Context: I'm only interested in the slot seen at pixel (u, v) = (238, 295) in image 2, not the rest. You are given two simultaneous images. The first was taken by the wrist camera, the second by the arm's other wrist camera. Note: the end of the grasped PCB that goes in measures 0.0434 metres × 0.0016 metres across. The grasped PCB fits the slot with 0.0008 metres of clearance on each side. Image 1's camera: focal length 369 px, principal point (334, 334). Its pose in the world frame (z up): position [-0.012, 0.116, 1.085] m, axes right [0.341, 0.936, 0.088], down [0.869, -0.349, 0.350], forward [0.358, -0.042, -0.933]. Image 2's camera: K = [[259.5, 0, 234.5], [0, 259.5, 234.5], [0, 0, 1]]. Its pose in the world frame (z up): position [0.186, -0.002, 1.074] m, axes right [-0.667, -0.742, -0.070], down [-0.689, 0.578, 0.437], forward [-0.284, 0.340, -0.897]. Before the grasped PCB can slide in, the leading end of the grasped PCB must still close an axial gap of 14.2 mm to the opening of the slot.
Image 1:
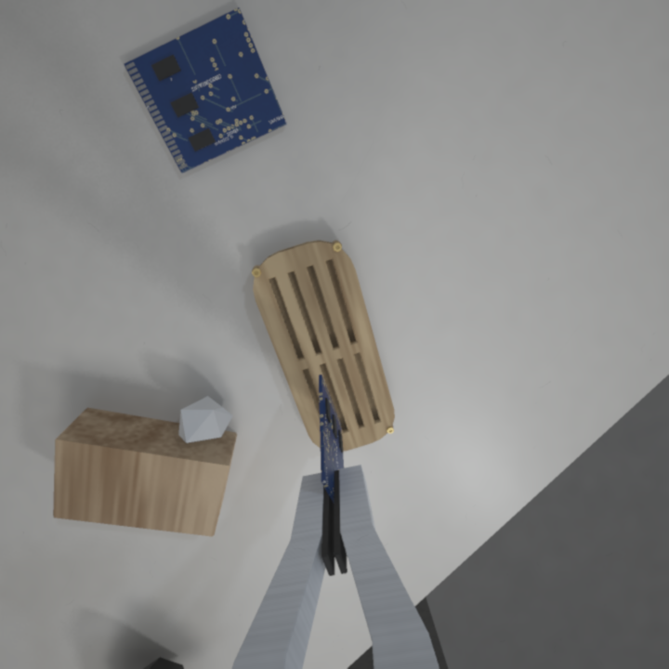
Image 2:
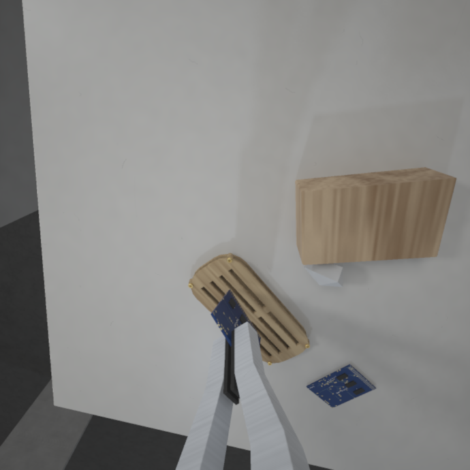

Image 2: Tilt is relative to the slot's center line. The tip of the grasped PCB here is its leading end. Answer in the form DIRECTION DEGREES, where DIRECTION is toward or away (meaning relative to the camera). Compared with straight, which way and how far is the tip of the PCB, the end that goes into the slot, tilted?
away 21.8

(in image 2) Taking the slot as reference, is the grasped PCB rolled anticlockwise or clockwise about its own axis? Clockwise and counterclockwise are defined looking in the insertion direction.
clockwise

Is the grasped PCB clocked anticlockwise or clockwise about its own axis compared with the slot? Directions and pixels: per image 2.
clockwise

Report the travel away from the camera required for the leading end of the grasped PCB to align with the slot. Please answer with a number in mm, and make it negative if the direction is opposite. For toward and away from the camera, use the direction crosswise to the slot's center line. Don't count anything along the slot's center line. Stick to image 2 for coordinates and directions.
-5.6

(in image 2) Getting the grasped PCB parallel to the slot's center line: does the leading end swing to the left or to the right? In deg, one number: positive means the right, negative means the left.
-7.6

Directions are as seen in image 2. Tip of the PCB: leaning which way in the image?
Right

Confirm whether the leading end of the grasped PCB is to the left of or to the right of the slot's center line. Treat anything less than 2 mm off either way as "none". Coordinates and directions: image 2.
right

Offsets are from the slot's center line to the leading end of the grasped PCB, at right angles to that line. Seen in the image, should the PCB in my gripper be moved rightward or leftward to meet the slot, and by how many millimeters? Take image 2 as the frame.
Leftward, 6.1 mm
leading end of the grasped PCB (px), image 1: (330, 401)
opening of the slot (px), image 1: (334, 399)
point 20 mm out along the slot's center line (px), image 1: (337, 420)
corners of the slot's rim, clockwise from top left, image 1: (319, 365), (325, 363), (348, 431), (342, 432)
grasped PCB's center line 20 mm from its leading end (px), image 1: (332, 436)
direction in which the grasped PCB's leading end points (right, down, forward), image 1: [-0.05, -0.69, 0.72]
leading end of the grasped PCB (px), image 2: (244, 313)
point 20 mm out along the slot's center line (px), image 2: (236, 312)
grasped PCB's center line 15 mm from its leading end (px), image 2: (241, 321)
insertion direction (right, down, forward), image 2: [0.07, -0.44, 0.90]
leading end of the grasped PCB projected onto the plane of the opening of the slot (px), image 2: (245, 301)
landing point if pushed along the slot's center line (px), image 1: (328, 387)
